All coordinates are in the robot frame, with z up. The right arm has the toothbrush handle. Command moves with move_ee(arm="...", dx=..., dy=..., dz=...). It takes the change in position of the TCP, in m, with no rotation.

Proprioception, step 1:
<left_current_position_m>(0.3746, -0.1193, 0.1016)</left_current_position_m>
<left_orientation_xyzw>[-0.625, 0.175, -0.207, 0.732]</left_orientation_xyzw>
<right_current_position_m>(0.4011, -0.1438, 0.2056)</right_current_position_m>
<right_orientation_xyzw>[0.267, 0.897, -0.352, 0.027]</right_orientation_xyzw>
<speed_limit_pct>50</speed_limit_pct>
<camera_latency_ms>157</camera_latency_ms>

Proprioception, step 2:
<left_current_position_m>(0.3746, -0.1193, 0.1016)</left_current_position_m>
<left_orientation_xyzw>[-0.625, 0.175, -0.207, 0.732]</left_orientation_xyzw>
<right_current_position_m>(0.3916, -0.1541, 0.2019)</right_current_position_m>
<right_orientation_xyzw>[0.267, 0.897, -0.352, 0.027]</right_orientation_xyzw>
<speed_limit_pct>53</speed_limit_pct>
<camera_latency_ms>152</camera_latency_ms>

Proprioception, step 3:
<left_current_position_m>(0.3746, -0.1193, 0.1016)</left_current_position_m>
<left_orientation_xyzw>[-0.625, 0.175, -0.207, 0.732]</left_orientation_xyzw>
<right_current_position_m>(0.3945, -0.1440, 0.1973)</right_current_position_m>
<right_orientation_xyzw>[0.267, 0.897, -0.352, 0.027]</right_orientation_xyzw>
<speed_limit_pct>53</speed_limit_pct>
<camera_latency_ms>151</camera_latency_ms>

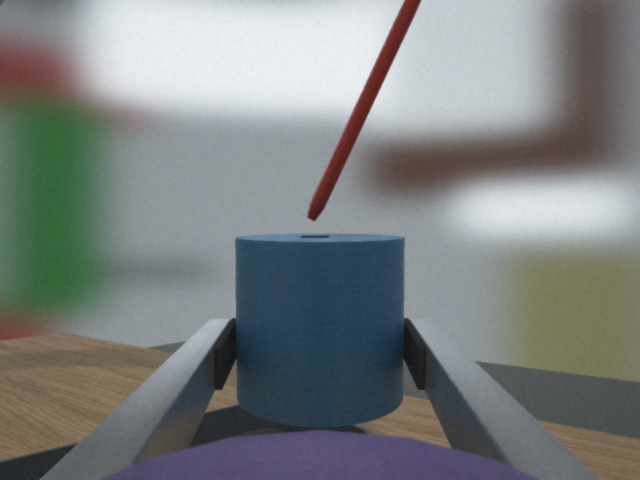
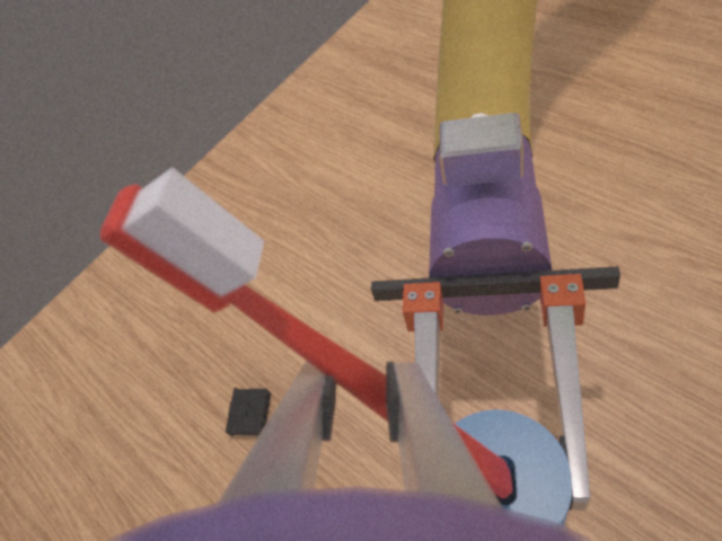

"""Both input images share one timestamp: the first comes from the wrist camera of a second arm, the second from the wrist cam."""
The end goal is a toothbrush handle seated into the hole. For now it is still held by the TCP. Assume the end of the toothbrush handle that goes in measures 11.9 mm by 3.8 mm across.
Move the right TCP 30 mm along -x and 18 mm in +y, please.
move_ee(arm="right", dx=-0.0300, dy=0.0180, dz=0.0000)
